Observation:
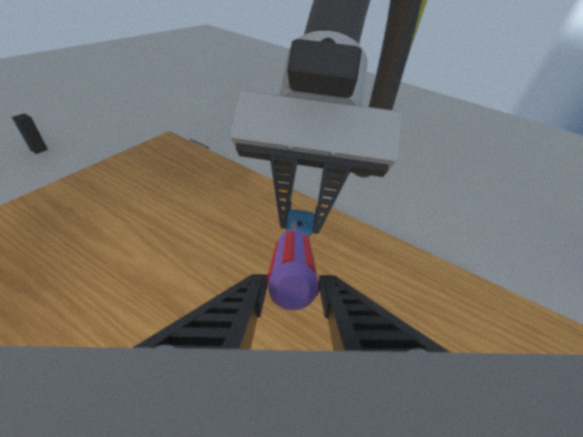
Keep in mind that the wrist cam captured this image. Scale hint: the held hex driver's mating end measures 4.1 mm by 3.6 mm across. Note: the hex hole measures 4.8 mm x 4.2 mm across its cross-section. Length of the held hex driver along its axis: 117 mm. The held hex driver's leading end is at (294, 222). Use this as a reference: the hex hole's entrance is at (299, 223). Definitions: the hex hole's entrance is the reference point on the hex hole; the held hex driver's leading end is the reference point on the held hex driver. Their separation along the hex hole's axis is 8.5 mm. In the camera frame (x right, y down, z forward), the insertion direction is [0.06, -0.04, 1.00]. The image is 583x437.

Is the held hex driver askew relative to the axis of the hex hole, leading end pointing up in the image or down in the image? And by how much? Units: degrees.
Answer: up, 8 degrees

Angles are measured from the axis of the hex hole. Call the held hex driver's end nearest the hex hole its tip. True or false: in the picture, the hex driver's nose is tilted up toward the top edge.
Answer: True

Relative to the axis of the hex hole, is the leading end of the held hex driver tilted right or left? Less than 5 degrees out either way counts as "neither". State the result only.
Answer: neither

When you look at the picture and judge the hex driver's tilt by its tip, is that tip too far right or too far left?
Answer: The tip is too far left.

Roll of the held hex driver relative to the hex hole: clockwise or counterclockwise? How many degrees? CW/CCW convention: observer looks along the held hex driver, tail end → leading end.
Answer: Unclear from this view: somewhere between 31 degrees clockwise and 11 degrees counterclockwise. I'd look again from closer, or from another side.

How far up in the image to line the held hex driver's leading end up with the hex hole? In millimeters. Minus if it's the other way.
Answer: -1.1
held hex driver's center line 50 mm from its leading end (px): (294, 239)
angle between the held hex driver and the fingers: 0 degrees
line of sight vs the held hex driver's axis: 11 degrees
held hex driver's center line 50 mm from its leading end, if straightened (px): (288, 227)
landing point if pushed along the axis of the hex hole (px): (295, 222)
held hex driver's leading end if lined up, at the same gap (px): (299, 224)
